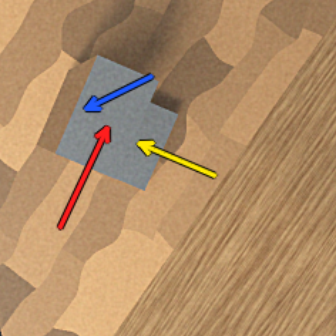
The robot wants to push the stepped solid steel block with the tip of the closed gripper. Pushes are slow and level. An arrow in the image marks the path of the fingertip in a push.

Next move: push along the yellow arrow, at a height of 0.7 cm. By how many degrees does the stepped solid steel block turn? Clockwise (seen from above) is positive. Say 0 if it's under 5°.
0
